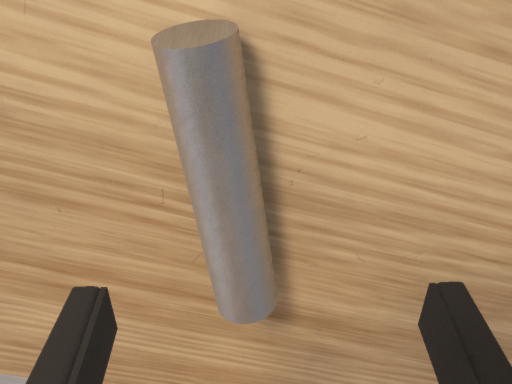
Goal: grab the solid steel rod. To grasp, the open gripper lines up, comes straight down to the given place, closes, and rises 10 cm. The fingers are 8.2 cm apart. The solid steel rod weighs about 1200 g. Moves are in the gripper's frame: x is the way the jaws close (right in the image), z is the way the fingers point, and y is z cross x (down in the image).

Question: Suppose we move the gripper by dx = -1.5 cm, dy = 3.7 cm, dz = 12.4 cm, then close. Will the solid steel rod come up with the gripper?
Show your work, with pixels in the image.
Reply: Open fingertips: (151, 172) and (311, 170)
Their height above the table: 0.3 cm
Way in: clear.
The fingers overlap it by 3.3 cm from their tips.
Width at the pads: 3.7 cm
Once gripped, the pads press on it about 5° from head-on.
Weight: about 1200 g
Center of mass: (225, 191), 0.2 cm horizontally from the middle of where it's gripped
The pads can hold that.
Answer: Yes
